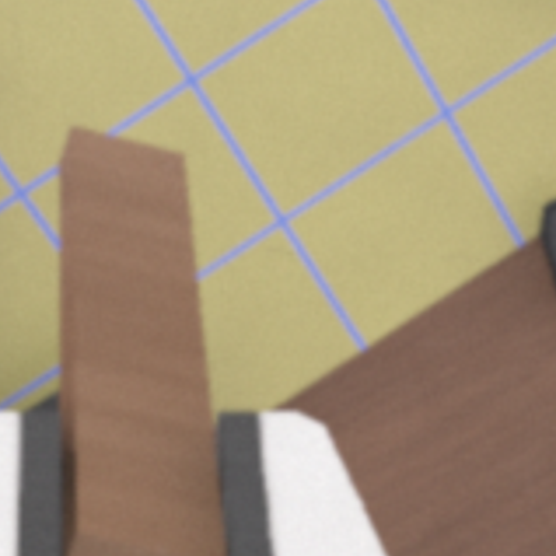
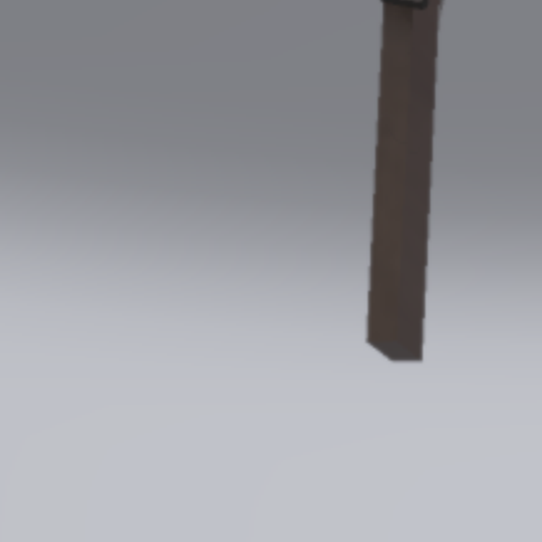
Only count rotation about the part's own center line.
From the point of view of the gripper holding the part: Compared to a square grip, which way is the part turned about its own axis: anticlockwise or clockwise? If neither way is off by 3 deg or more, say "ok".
Clockwise

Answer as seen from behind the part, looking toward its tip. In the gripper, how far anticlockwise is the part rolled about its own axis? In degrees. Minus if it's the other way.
-16
